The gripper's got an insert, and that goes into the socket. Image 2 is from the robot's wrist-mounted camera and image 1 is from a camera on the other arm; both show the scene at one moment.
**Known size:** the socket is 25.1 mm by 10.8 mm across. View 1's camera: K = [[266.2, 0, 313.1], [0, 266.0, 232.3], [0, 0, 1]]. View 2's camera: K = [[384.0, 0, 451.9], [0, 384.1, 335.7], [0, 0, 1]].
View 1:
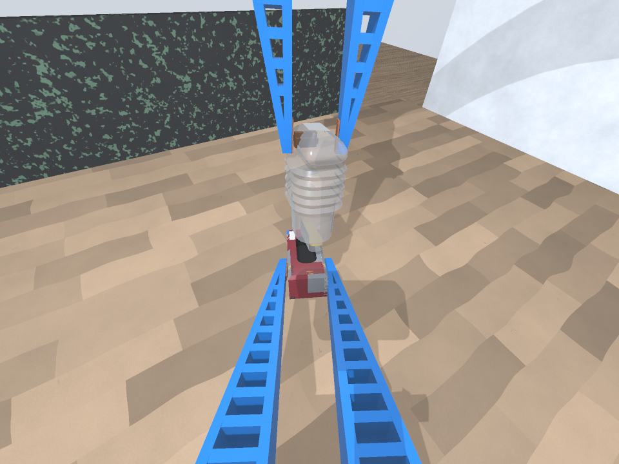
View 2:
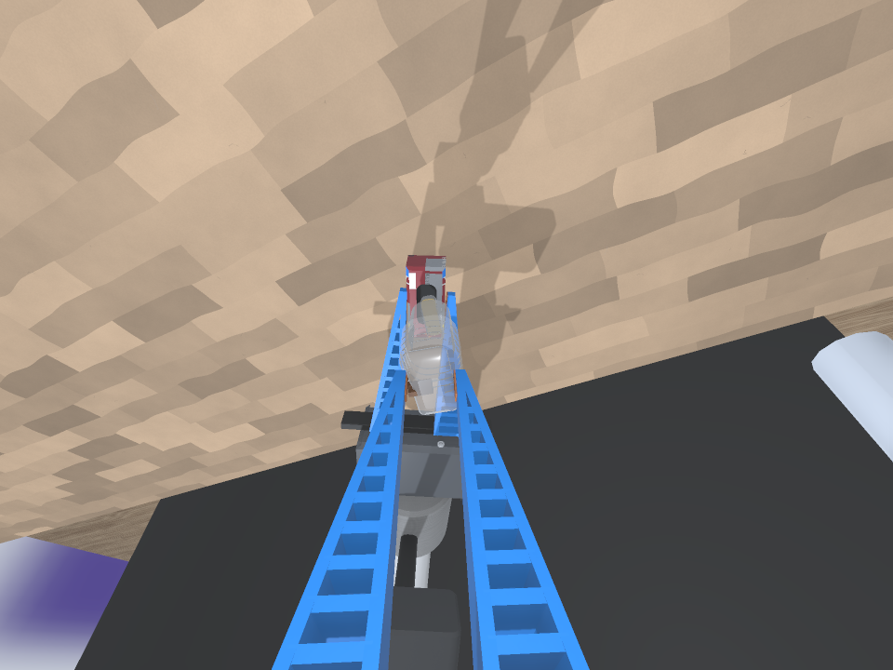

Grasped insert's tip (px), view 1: (311, 240)
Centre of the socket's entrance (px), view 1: (305, 248)
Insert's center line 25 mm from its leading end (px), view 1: (313, 201)
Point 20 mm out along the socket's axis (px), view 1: (305, 219)
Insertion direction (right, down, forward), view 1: [-0.01, 0.82, 0.57]
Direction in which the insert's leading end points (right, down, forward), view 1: [-0.05, 0.81, 0.58]
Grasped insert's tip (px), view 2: (431, 312)
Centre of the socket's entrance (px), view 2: (426, 305)
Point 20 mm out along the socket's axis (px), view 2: (424, 325)
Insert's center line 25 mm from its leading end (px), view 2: (431, 340)
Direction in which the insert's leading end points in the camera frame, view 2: [-0.05, -0.59, 0.81]
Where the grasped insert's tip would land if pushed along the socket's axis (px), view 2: (432, 306)
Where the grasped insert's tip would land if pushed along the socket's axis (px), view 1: (311, 249)
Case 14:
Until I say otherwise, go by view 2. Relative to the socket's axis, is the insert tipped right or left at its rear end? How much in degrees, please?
2° right
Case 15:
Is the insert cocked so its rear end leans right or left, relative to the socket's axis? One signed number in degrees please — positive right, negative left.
2
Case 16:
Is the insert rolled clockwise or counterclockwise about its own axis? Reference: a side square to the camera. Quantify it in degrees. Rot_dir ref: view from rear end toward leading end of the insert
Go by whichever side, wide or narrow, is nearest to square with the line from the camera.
11° counterclockwise
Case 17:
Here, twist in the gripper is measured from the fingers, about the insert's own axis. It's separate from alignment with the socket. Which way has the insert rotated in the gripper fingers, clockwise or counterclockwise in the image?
Counterclockwise
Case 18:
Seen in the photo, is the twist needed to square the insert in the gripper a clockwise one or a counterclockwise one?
It's a clockwise twist.
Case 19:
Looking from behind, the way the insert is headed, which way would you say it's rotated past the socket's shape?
Counterclockwise.
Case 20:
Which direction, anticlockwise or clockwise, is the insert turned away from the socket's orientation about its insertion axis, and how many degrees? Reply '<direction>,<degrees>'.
anticlockwise,12
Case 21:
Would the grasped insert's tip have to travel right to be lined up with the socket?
No
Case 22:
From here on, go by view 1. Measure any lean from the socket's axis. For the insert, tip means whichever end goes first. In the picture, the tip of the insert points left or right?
left
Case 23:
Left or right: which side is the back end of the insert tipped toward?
Right
